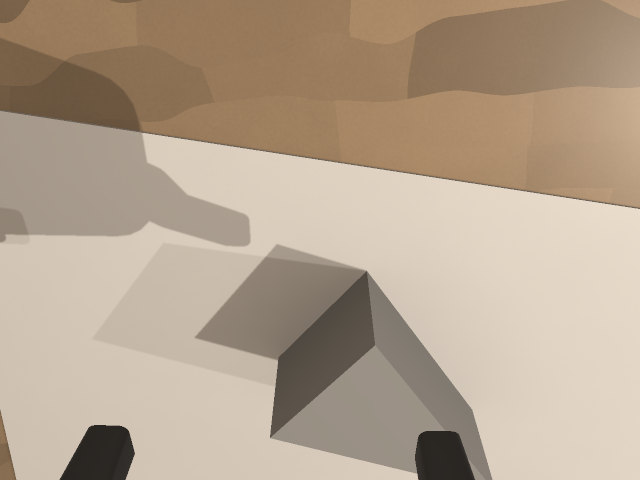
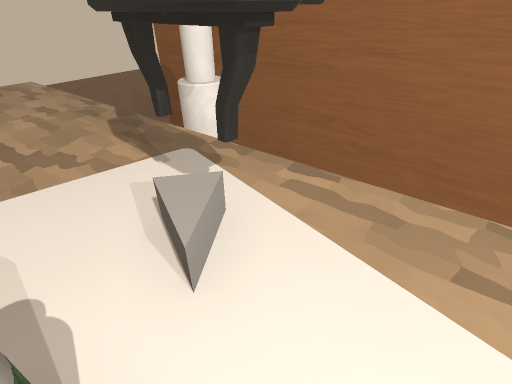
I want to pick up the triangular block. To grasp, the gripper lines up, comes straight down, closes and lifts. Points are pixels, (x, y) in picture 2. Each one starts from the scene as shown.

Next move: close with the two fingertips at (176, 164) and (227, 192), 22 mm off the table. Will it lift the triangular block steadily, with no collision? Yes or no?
No

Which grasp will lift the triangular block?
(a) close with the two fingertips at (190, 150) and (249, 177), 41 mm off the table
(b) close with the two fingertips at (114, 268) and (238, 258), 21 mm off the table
(b)

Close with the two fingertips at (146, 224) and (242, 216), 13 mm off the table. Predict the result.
It's held firmly, and lifts cleanly.

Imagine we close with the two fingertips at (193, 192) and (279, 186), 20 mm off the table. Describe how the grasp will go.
A finger hits the triangular block on the way in.

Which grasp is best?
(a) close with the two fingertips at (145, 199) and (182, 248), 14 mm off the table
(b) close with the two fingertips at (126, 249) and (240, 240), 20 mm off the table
(b)
